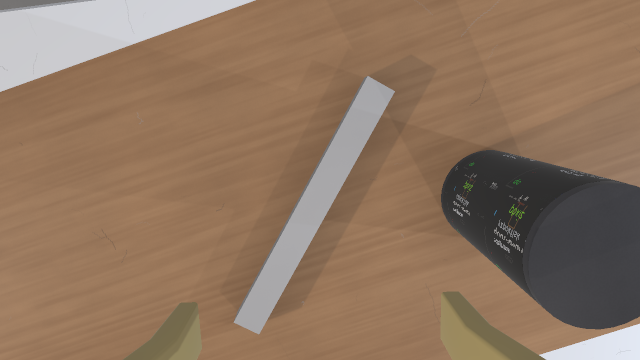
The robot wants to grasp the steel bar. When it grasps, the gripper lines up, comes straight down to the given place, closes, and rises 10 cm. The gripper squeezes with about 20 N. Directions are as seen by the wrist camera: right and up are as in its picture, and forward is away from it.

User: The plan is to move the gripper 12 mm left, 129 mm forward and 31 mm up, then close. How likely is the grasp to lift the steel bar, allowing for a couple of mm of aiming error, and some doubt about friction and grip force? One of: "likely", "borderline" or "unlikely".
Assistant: borderline
